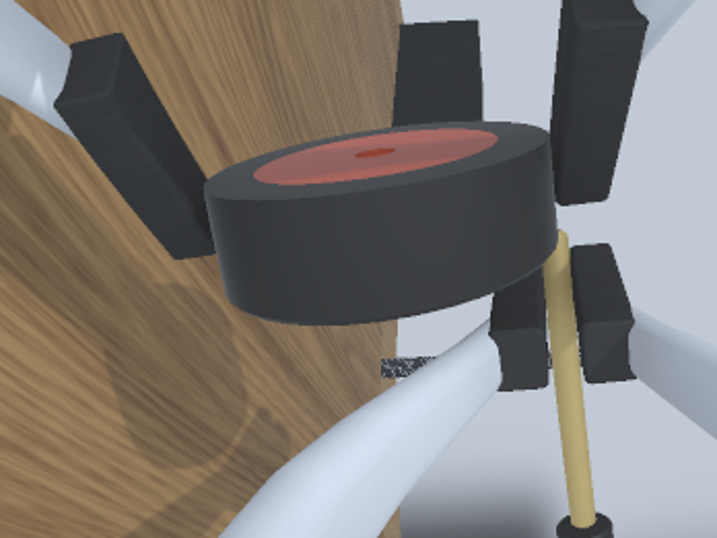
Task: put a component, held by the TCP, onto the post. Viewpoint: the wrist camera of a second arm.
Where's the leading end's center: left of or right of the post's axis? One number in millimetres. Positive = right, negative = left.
-26.9
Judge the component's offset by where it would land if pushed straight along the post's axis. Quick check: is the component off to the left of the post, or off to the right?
It's off to the left.
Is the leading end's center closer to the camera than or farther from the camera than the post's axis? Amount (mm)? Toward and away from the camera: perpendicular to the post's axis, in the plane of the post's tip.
Closer, 20.6 mm
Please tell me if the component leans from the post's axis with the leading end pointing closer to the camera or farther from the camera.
Farther
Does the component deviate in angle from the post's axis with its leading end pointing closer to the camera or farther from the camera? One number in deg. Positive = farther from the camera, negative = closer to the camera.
6
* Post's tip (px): (552, 230)
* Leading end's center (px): (390, 258)
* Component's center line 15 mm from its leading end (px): (376, 160)
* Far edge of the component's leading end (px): (401, 215)
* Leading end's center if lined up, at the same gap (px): (551, 216)
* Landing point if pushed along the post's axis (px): (393, 275)
